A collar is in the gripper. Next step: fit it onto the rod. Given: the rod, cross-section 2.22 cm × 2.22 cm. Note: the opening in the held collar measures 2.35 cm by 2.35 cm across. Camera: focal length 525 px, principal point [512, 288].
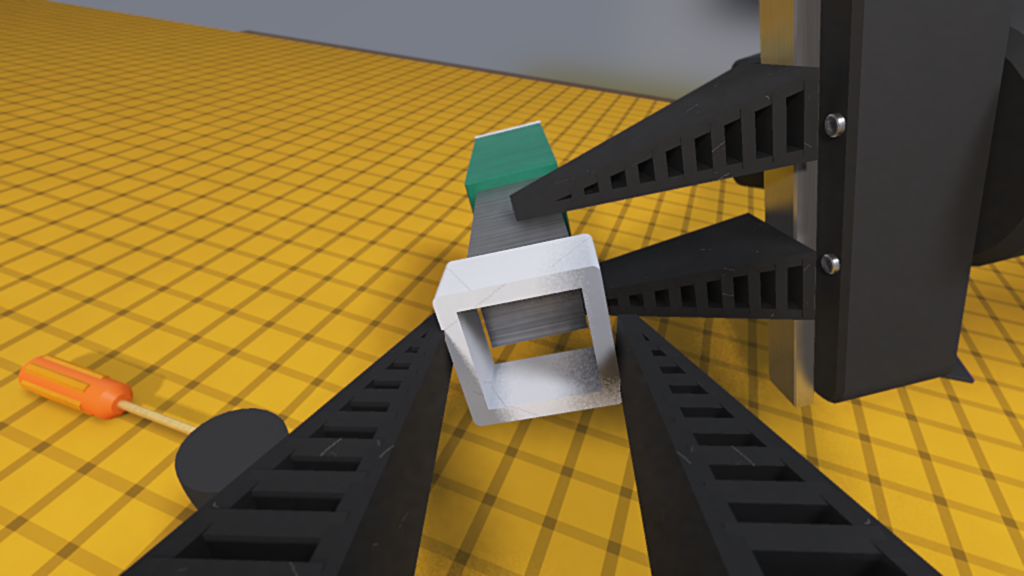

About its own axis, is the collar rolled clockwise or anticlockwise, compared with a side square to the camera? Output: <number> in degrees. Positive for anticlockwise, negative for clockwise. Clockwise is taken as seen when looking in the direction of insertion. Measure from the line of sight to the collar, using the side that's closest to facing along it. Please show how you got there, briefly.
Across its leading end, its midline runs from [464, 324] to [603, 298]
Square to the camera, that would run from [461, 310] to [604, 312]
So it's rolled about 13° anticlockwise
=> 13
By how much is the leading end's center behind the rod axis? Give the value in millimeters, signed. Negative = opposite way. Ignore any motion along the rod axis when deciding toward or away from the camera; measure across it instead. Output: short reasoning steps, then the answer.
Leading end at [532, 311], rod at [529, 295]
Gap along the axis ≈ 1.1 mm
Pushed straight on, it lands at [532, 309]
Its miss has a component of 14.1 px away from the viewer
Scale that way ≈ 4.03 px/mm
Offset = 14.1 / 4.03 = 3.5 mm
=> 3.5
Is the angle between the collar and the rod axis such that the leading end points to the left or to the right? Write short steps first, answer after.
Leading end at [532, 311]
10 mm back along its center line: [532, 335]
If it were straight, that would be at [535, 335]
The difference has a component of 3.0 px to the left
At about 4.94 px/mm, that's 3.0 / 4.94 = 0.6 mm
Its back end leans asin(0.6 / 10) = 3° that way, so its leading end points to the right
=> right
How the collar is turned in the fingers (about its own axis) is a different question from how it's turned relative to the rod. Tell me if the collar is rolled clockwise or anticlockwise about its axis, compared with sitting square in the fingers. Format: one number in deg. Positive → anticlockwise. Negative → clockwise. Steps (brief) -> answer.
Across its leading end, its midline runs from [464, 324] to [603, 298]
Square in the fingers, that would run from [461, 311] to [604, 312]
So it's rolled about 13° anticlockwise
=> 13
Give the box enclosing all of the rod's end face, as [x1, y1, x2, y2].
[466, 237, 587, 347]
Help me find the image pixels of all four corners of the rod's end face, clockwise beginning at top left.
[466, 261], [569, 237], [587, 327], [492, 347]
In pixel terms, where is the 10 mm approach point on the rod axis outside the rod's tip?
[531, 317]
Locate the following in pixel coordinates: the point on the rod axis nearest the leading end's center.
[529, 297]
